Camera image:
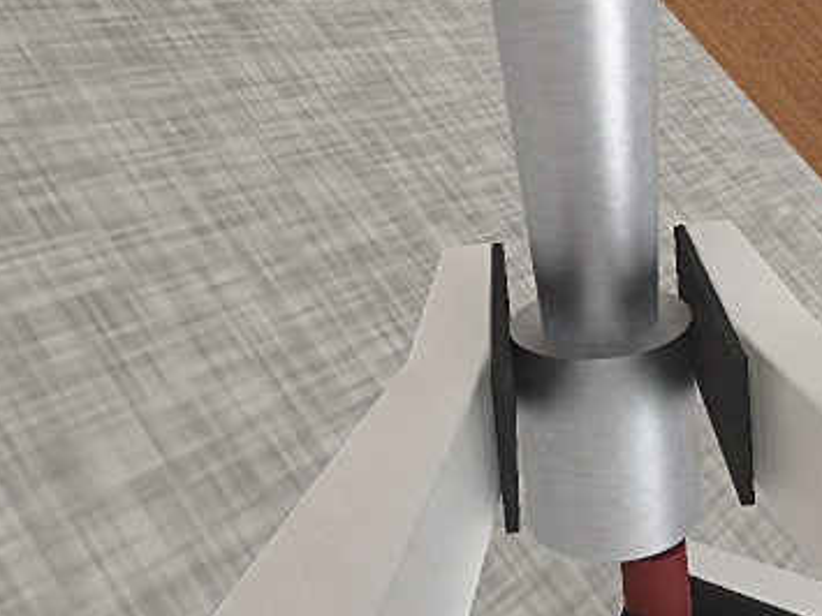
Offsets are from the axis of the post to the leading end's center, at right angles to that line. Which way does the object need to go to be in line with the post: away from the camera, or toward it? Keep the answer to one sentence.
It needs to go away from the camera.

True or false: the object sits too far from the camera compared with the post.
False

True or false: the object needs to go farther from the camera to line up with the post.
True

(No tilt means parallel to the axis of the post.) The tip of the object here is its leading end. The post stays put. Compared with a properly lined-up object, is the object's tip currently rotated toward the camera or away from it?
The tip is rotated 3° toward the camera.

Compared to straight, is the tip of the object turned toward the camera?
Yes

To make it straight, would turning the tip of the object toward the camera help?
No

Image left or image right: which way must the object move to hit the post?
Image right

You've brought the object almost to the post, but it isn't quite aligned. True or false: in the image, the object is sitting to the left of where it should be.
True

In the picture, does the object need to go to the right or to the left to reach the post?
It needs to go to the right.
